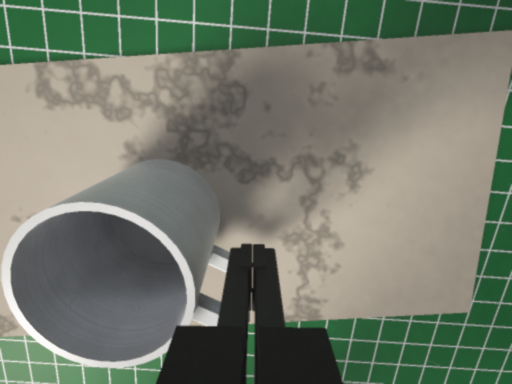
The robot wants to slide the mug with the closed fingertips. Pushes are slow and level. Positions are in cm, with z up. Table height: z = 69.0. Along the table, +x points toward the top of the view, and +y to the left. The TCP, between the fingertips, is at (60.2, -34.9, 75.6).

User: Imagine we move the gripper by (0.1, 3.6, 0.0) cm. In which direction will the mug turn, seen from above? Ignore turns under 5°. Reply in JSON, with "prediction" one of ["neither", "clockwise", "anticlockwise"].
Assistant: {"prediction": "neither"}

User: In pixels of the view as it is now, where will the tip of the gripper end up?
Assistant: (180, 263)

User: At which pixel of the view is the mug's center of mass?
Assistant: (154, 242)

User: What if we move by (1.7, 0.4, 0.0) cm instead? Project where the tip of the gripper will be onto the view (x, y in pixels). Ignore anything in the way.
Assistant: (243, 233)

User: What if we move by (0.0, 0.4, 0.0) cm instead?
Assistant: (243, 264)

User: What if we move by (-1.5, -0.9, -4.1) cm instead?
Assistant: (267, 252)

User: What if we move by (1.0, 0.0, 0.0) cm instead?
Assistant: (252, 246)

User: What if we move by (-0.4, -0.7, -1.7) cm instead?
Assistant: (265, 255)

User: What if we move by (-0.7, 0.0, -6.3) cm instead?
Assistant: (253, 227)

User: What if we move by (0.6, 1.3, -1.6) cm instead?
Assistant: (229, 239)

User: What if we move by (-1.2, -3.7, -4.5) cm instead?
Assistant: (310, 245)
